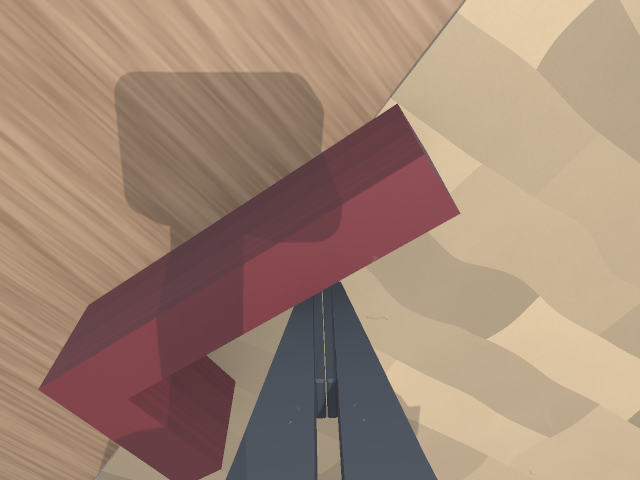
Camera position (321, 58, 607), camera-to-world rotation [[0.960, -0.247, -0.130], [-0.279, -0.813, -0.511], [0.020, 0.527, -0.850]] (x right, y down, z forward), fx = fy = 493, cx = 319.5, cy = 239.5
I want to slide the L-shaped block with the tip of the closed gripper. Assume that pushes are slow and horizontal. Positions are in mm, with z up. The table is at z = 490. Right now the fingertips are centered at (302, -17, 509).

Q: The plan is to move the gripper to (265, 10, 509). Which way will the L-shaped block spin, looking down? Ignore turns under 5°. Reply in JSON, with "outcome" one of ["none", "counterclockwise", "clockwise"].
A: {"outcome": "counterclockwise"}
